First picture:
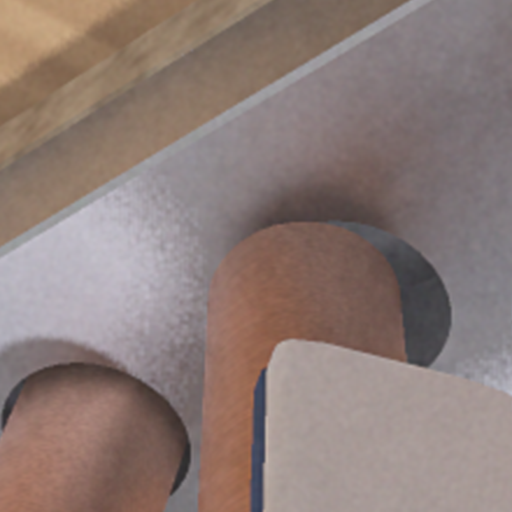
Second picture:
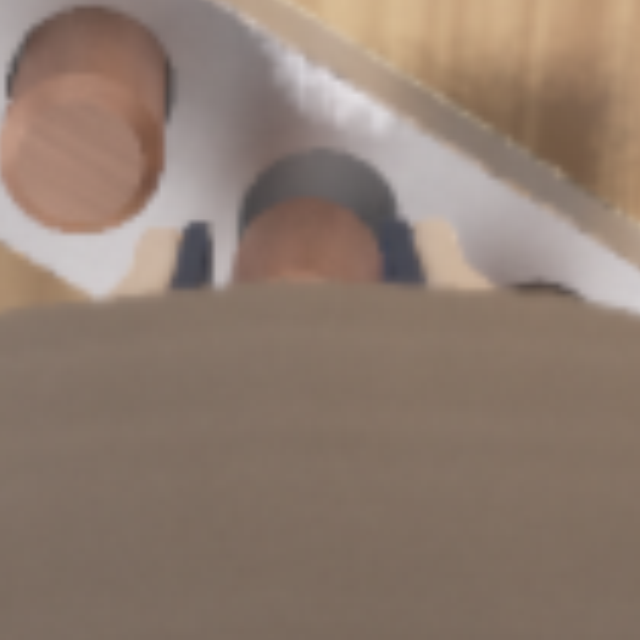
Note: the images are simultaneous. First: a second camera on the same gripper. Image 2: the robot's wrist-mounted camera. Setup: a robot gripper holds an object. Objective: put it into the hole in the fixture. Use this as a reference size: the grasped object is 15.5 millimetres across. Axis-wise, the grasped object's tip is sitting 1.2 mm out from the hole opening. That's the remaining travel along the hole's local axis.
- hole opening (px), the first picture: [346, 309]
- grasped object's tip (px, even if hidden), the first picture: [304, 289]
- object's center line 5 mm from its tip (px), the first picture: [304, 325]
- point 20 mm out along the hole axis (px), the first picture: [305, 468]
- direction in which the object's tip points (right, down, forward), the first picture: [-0.01, -0.58, 0.82]
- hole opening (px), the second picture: [319, 226]
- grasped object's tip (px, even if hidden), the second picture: [308, 266]
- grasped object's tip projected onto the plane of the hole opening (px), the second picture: [307, 262]
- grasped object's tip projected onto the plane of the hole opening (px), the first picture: [306, 281]

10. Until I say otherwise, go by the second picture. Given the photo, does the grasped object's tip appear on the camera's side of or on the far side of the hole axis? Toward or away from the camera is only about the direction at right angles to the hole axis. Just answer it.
far side

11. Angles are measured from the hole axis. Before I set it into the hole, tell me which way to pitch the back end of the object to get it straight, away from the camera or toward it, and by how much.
Away from the camera by 10°

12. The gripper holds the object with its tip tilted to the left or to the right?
The tip is tilted to the right.

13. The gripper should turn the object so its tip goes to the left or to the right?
So the tip goes to the left.
